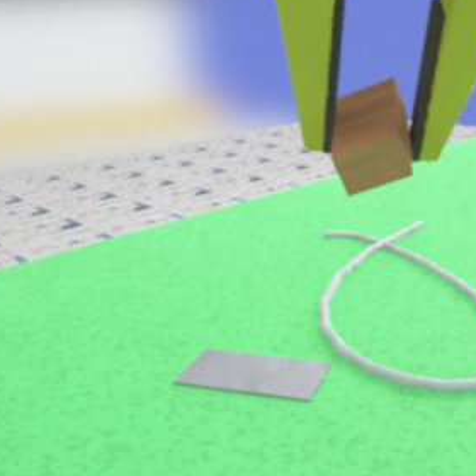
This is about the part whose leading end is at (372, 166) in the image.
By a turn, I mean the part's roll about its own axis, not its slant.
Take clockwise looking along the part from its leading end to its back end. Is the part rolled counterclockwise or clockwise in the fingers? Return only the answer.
Counterclockwise

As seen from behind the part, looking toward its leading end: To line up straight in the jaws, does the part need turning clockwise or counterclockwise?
Counterclockwise

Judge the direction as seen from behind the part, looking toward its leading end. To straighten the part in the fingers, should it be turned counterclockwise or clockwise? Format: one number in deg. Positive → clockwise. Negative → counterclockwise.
-27
